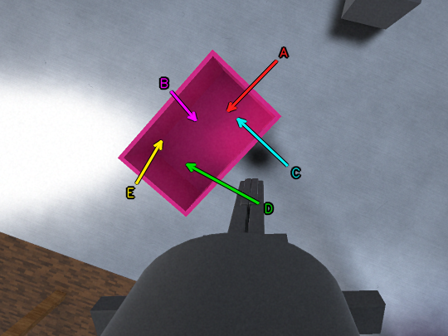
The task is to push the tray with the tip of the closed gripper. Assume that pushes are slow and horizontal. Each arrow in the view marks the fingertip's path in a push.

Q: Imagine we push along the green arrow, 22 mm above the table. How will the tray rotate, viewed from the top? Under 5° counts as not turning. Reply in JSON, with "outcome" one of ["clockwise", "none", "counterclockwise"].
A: {"outcome": "clockwise"}
